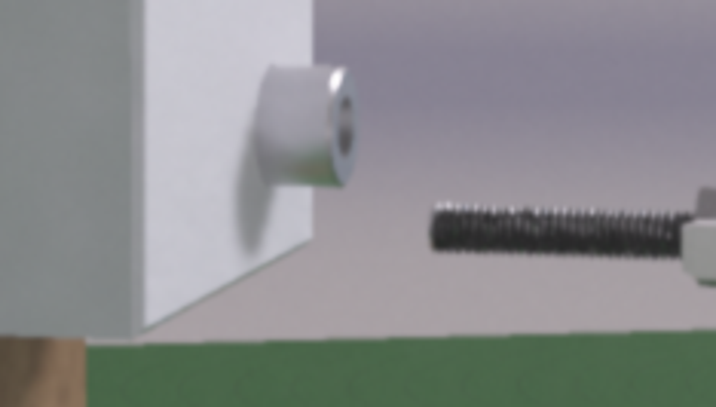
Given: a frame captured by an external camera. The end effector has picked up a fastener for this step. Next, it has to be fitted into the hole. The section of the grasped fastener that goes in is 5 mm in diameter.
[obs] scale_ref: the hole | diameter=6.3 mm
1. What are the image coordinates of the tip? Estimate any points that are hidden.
(434, 228)
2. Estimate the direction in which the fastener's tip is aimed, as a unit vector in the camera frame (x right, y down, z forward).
[-0.97, 0.00, 0.23]
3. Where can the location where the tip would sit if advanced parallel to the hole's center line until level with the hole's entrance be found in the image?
(343, 225)
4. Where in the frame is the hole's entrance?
(345, 127)
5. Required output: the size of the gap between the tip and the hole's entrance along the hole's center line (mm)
9.2 mm
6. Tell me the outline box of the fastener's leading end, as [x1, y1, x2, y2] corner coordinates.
[428, 203, 439, 252]
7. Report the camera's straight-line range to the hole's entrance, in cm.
32.3 cm
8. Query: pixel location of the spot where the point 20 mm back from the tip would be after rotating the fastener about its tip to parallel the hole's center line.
(634, 234)
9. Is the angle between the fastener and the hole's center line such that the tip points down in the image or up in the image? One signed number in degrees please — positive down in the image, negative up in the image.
0
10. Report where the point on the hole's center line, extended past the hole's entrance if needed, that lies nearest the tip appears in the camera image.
(435, 129)
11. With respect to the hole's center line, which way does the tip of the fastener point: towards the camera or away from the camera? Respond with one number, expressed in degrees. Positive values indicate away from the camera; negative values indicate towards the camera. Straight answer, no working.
0
